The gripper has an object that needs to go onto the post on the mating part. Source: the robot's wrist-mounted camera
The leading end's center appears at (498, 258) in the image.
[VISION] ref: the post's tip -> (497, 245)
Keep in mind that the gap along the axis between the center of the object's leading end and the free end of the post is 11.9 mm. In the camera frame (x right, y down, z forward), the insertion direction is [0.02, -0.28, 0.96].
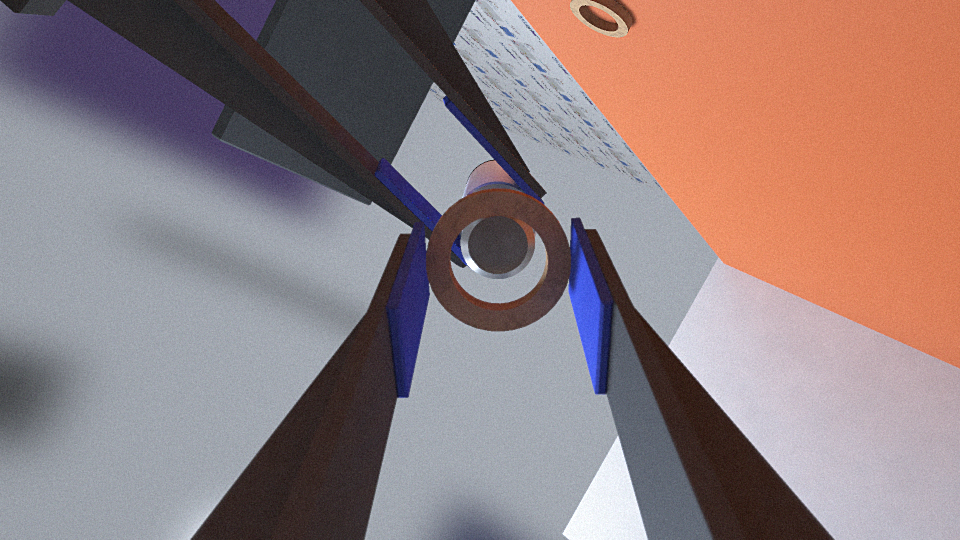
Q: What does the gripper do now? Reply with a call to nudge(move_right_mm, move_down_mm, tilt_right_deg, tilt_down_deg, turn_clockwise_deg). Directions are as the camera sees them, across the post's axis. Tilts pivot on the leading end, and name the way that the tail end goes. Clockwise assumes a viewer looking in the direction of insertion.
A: nudge(0.0, -0.1, 0, 0, 0)
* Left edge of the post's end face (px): (468, 245)
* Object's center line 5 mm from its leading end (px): (498, 263)
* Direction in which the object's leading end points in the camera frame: [0.02, -0.28, 0.96]
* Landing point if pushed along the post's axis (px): (497, 245)
